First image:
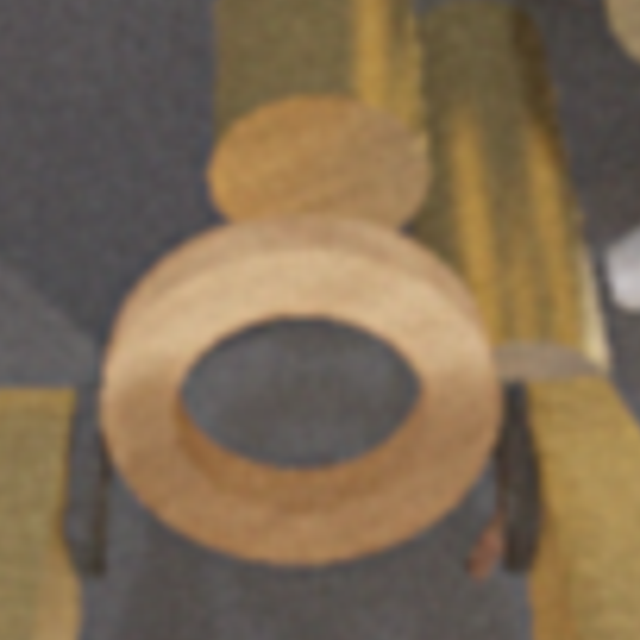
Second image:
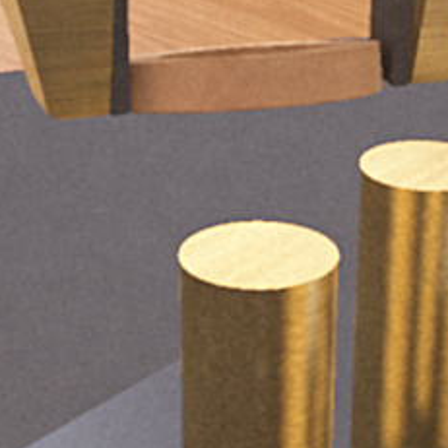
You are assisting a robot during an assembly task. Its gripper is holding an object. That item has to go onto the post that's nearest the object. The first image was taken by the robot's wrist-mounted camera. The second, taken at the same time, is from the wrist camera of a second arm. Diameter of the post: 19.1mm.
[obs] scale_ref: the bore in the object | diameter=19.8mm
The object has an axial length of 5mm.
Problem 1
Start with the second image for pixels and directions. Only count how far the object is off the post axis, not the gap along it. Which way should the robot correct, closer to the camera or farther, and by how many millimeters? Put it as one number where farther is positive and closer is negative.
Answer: +2 mm

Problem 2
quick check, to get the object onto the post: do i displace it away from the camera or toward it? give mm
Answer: away from the camera, 2 mm

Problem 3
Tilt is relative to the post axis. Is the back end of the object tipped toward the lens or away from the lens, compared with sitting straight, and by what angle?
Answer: Away from the lens, 14°

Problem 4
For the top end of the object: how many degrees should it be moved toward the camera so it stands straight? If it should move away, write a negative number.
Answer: +14°

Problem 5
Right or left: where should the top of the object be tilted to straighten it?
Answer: right

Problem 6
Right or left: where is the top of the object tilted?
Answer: left

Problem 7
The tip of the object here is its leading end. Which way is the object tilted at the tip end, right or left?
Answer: Right

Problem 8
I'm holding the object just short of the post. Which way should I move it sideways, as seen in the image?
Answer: Right.

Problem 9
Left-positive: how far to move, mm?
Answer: -1 mm
